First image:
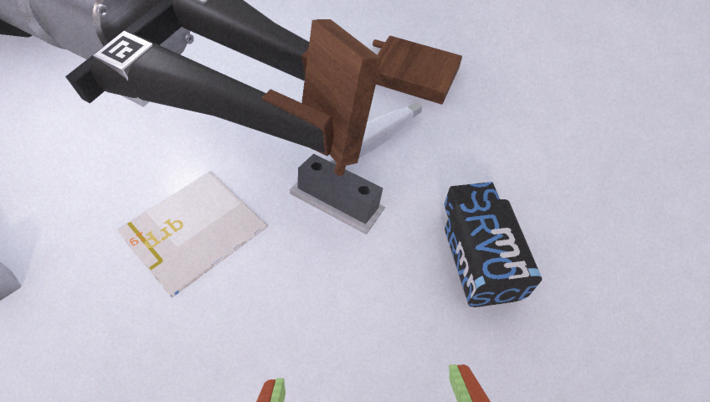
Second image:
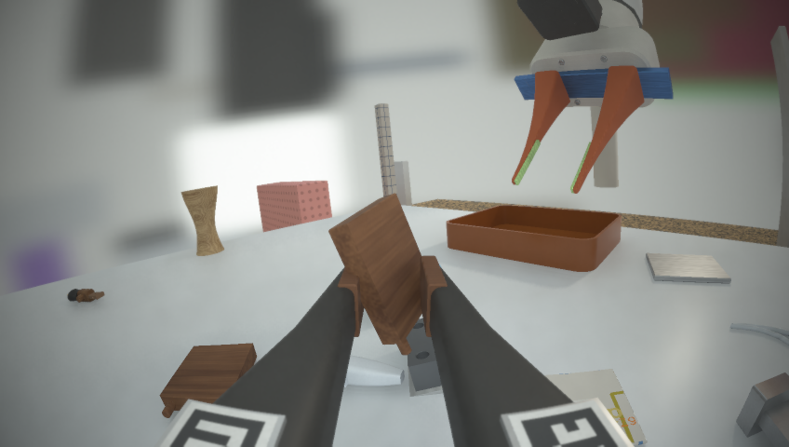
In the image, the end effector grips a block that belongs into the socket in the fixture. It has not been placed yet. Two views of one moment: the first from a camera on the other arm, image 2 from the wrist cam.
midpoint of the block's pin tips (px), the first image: [324, 157]
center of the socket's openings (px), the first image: [340, 177]
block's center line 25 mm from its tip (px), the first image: [333, 104]
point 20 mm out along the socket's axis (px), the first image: [344, 141]
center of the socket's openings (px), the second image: [420, 339]
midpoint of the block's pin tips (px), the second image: [419, 333]
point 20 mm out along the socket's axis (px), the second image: [409, 297]
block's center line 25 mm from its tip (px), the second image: [394, 277]
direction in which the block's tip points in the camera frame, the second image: [0.38, 0.91, 0.18]
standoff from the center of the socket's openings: 7.7 mm
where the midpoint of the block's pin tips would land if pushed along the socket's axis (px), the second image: [423, 349]
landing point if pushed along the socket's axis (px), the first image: [323, 170]
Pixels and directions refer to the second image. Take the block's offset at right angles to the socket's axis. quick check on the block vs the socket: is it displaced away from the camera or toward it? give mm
toward the camera, 8.3 mm
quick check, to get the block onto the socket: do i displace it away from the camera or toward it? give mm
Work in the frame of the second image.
away from the camera, 8.3 mm
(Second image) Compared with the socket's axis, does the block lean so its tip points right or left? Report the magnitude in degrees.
8.1 degrees right
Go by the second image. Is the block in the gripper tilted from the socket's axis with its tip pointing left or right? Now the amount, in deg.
8.1 degrees right
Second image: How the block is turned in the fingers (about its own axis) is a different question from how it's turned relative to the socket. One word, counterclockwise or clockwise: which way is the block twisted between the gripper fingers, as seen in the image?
clockwise
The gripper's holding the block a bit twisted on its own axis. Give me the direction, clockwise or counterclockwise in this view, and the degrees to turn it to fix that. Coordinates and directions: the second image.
Counterclockwise, 27.6°
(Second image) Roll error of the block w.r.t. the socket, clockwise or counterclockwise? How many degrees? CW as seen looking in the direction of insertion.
27.5 degrees clockwise
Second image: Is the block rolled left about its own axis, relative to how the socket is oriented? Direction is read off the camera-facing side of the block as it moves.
yes
